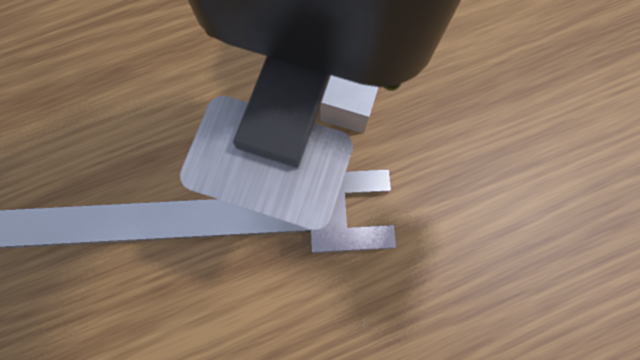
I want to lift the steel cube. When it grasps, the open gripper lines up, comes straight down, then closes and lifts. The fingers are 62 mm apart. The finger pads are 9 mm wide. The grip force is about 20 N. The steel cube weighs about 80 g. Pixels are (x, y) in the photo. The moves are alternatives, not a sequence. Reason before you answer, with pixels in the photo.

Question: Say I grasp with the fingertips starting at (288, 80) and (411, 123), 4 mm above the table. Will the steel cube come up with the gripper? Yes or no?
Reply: Way in: clear.
The fingers overlap it by 18 mm from their tips.
Width at the pads: 22 mm
Once gripped, the pads press on it head-on.
Weight: about 80 g
Center of mass: (350, 97), 1 mm horizontally from the middle of where it's gripped
The pads can hold that.
Answer: Yes

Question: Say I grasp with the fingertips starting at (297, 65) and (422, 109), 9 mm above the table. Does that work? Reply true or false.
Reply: Way in: clear.
The fingers overlap it by 12 mm from their tips.
Width at the pads: 21 mm
Once gripped, the pads press on it head-on.
Weight: about 80 g
Center of mass: (350, 97), 8 mm horizontally from the middle of where it's gripped
The pads can hold that.
Answer: true

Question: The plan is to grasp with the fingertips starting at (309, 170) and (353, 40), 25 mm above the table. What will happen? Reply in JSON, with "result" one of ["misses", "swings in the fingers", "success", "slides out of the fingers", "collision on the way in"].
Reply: Way in: clear.
Between the pads: nothing. They close 3 mm short of it.
Answer: {"result": "misses"}

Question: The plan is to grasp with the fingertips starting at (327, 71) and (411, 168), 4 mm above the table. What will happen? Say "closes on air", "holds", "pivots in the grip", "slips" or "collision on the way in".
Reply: Way in: clear.
The fingers overlap it by 17 mm from their tips.
Width at the pads: 29 mm
Once gripped, the pads press on it head-on.
Weight: about 80 g
Center of mass: (350, 97), 3 mm horizontally from the middle of where it's gripped
The pads can hold that.
Answer: holds

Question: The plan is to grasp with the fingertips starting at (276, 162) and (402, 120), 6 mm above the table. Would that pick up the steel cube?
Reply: Way in: clear.
The fingers overlap it by 16 mm from their tips.
They meet a corner or a slope.
That's too steep for friction to hold.
Answer: No.
